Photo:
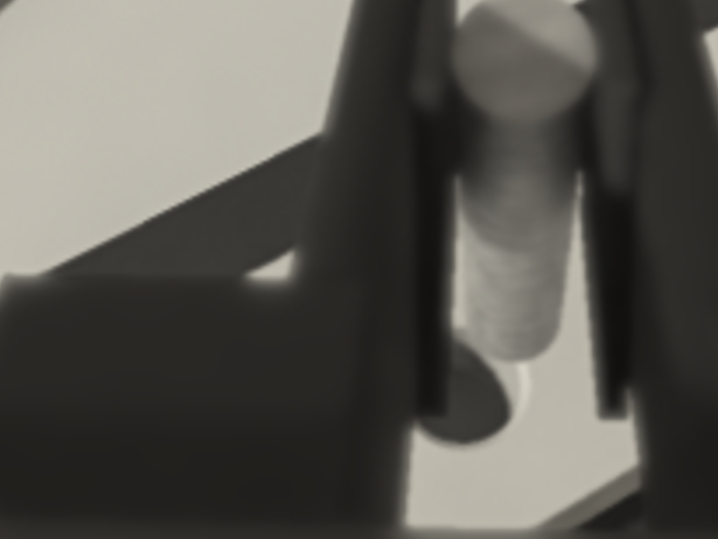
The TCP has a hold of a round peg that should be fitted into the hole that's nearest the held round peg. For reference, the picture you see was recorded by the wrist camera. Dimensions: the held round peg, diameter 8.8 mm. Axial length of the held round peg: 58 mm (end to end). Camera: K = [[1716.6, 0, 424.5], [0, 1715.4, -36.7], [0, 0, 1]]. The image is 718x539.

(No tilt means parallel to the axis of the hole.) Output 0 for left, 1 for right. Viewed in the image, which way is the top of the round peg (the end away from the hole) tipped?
0

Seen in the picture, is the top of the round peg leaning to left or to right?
left

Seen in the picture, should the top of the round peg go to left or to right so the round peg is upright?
right

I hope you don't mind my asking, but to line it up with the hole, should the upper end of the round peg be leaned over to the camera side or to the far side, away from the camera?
Far side

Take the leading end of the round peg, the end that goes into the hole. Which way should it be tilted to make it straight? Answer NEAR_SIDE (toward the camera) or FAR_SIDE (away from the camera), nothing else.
NEAR_SIDE

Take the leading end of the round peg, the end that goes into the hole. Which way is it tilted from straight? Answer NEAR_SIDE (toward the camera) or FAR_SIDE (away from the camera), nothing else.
FAR_SIDE

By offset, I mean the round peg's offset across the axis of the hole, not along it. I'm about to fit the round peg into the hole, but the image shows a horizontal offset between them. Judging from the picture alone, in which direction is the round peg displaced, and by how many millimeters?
Right, 3 mm.

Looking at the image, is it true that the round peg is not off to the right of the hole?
No

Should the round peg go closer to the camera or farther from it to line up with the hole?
Closer
